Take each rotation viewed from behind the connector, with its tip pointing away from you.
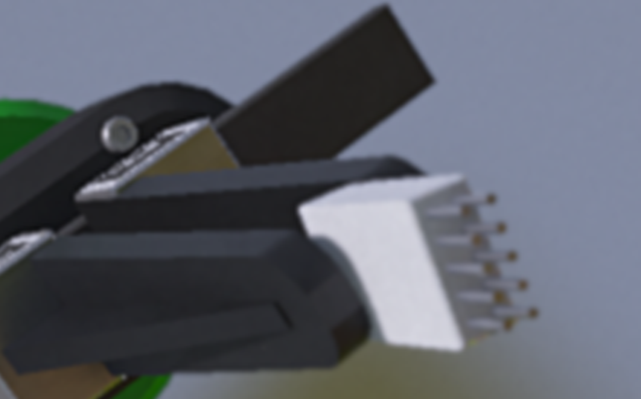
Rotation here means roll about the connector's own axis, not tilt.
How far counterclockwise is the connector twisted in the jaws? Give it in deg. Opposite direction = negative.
+13

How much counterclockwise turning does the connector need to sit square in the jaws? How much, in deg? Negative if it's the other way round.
-13

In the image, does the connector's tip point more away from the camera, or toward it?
Toward
